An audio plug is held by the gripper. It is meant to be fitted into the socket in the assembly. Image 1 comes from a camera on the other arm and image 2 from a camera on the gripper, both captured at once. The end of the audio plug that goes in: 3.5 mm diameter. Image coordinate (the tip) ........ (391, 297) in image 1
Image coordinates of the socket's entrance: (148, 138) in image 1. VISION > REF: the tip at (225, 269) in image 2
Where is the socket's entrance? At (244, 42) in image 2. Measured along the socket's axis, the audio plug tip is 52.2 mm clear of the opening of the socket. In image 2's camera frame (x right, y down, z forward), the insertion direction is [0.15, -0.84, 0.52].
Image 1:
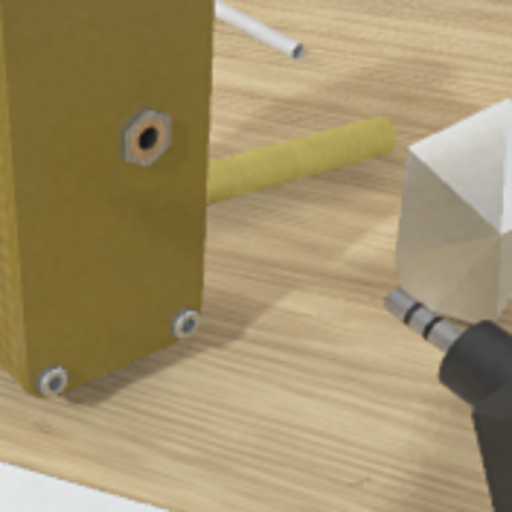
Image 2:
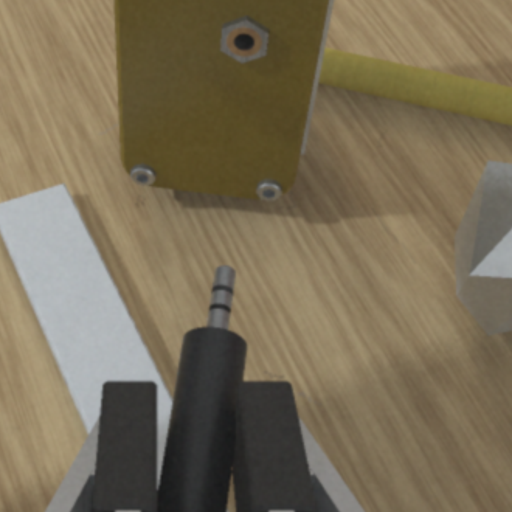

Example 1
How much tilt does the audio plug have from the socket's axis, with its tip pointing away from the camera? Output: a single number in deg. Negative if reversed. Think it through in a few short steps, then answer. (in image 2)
Tip at (225, 269)
30 mm back along its center line: (201, 437)
If it were straight, that would be at (201, 431)
The difference has a component of 5.6 px farther from the camera
At about 3.11 px/mm, that's 5.6 / 3.11 = 1.8 mm
Its tail end leans asin(1.8 / 30) = 3° that way, so its tip points closer to the camera
Answer: -3
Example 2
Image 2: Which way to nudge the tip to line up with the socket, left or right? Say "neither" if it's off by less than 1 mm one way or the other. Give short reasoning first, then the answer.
Tip at (225, 269), socket at (244, 42)
Gap along the axis ≈ 52.2 mm
Pushed straight in, it lands at (257, 54)
Its miss has a component of 15.2 px right
Scale that way ≈ 5.24 px/mm
Offset = 15.2 / 5.24 = 2.9 mm
Answer: left
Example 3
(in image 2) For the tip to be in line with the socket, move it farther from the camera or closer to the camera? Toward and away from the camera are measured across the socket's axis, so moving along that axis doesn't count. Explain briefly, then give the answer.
Image 2: tip at (225, 269), socket at (244, 42)
Image 1: tip at (391, 297), socket at (148, 138)
Let g be the gap along the axis, d the offset away from image 2's camera, and s the offset to the right in image 2
s ≈ 2.9 mm
In image 2 it looks 35.0 mm out along the axis: 0.63 g + 0.77 d - 0.01 s = 35.0
In image 1 it looks 0.1 mm across the axis (down is positive): 0.76 d - 0.65 s = 0.1
Solving: g = 52.4 mm, d = 2.6 mm
Answer: closer
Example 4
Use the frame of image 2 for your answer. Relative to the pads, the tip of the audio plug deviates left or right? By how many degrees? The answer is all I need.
right, 9 degrees
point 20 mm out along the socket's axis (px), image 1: (226, 189)
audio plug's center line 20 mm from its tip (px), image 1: (503, 379)
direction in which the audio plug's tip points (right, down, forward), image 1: [-0.53, -0.58, 0.62]
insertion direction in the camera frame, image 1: [-0.53, -0.53, 0.66]
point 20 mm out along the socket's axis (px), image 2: (232, 116)
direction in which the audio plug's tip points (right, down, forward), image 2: [0.15, -0.87, 0.47]
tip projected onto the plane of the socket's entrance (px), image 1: (162, 148)
